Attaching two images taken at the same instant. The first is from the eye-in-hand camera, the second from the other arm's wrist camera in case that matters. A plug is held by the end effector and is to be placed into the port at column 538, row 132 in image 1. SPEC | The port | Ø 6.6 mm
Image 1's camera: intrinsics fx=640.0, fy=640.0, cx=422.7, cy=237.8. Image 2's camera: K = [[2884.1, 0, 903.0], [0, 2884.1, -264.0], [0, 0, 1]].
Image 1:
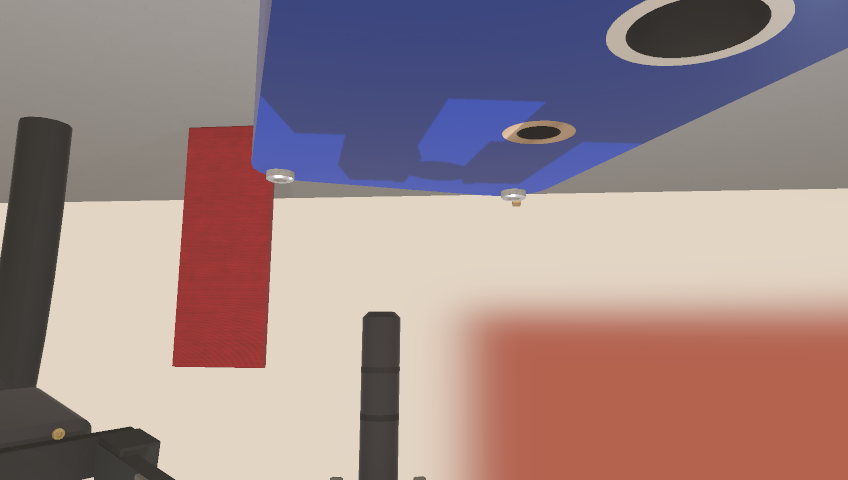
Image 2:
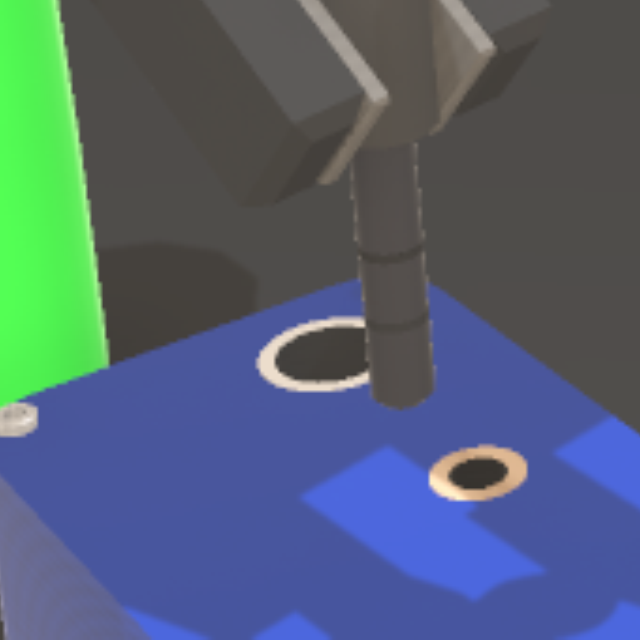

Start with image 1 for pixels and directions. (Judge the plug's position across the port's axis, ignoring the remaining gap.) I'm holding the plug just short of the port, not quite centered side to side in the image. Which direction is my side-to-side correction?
Rightward.

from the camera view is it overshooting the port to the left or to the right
to the left

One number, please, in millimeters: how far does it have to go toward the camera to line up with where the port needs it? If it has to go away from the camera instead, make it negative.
+14 mm

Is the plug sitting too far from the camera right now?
Yes
